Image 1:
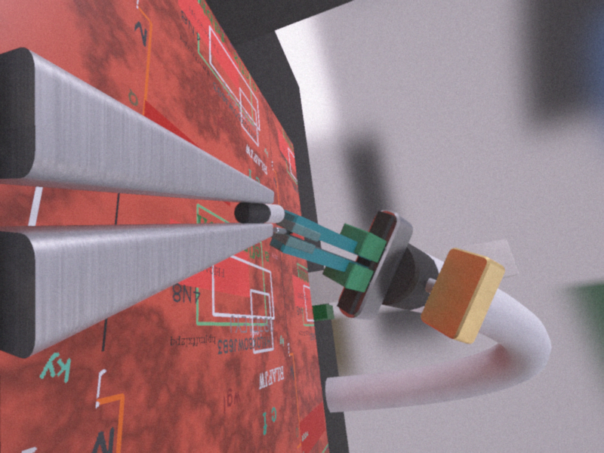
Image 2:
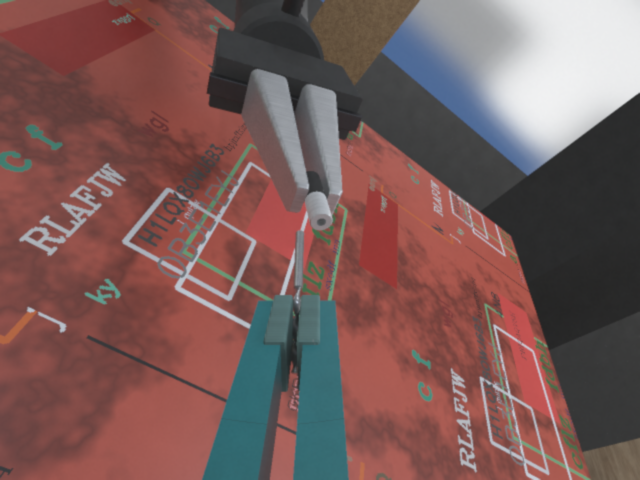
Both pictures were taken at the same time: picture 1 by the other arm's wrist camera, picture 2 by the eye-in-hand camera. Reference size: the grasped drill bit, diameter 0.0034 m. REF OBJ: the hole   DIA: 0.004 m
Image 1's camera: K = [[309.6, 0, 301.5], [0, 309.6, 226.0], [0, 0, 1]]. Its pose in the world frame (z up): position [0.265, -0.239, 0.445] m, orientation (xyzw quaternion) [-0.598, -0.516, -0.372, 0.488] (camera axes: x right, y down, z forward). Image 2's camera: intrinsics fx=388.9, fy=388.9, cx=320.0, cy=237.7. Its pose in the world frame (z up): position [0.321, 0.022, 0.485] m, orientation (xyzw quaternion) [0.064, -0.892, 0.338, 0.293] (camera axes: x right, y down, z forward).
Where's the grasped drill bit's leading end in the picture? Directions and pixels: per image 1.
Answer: [275, 230]
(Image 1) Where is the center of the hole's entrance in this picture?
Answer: [276, 213]
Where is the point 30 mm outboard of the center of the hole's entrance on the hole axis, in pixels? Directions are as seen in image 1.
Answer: [299, 214]
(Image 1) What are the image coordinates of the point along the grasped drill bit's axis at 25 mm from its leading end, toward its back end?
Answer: [283, 231]
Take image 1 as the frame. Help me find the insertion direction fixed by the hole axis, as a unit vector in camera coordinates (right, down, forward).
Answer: [-0.40, 0.02, -0.92]
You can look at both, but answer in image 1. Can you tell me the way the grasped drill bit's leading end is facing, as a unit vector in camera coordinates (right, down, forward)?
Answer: [-0.12, -0.04, -0.99]
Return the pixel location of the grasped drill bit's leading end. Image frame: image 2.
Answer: [299, 232]
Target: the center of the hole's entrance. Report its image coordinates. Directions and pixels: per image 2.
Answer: [321, 222]
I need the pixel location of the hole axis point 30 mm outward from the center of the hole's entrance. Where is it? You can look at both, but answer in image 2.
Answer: [336, 276]
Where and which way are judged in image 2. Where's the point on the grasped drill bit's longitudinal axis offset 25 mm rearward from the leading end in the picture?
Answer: [297, 289]
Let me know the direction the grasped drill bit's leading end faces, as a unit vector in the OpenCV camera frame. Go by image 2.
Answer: [0.00, -0.83, 0.56]
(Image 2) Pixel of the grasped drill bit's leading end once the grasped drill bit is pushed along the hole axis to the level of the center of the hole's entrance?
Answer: [298, 224]
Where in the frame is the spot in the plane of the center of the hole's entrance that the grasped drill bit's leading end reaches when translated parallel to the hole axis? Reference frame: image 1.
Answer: [271, 230]
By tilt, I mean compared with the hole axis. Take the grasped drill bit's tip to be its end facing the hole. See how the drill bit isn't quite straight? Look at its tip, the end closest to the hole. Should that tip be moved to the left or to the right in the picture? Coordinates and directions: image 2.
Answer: Left
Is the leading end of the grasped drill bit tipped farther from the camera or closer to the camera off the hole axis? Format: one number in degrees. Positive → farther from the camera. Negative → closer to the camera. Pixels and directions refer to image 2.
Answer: -12
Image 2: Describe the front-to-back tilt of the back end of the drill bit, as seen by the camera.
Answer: Leaning away from the camera
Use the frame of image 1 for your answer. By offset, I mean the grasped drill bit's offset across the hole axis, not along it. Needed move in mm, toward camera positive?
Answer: 3.6 mm
